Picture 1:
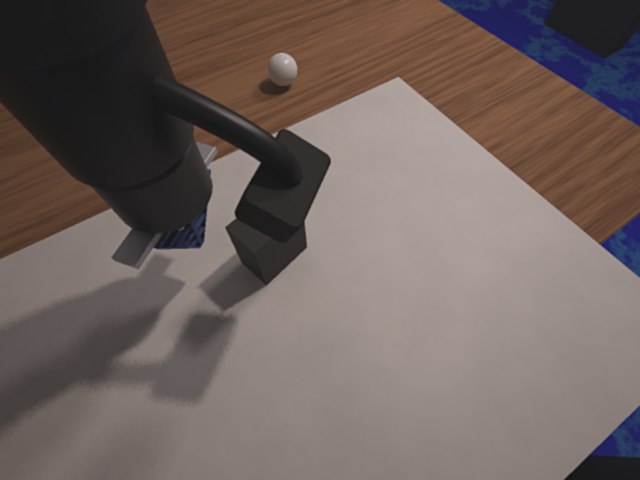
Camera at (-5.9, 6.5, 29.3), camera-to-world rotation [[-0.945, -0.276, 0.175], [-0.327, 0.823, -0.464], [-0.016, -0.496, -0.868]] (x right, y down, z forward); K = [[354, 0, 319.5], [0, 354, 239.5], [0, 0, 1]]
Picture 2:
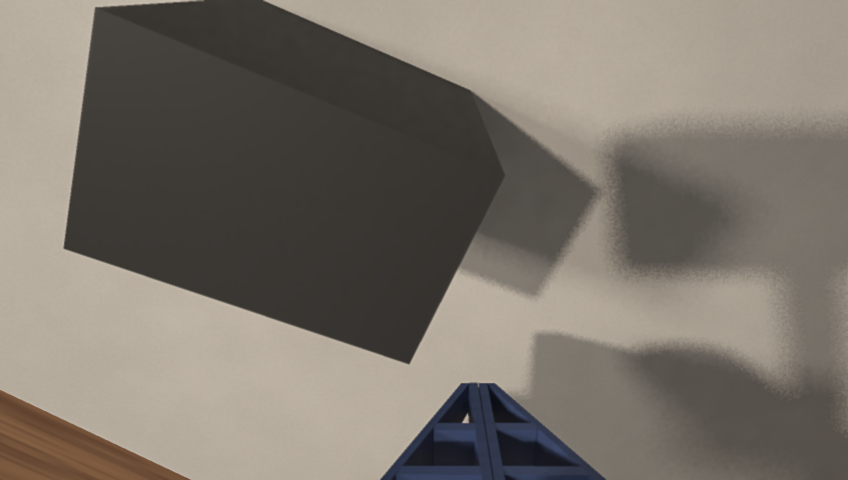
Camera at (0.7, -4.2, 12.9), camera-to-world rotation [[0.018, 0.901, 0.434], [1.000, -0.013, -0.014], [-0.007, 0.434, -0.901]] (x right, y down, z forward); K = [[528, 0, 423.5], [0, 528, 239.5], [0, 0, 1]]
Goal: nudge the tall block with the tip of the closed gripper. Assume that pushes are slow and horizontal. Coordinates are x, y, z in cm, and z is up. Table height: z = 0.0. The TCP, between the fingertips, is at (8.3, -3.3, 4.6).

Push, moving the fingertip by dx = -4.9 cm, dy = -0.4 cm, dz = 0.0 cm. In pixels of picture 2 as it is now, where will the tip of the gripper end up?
(458, 164)

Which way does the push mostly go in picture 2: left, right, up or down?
up

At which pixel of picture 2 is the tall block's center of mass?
(319, 149)

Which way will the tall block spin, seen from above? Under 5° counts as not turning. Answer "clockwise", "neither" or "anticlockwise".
anticlockwise

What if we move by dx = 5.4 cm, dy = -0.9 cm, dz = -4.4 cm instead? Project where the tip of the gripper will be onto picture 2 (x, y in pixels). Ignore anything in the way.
(434, 431)

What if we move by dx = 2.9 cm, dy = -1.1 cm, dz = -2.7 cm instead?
(424, 412)

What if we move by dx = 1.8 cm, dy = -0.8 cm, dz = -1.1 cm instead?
(435, 424)

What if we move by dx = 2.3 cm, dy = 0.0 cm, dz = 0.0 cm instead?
(474, 477)
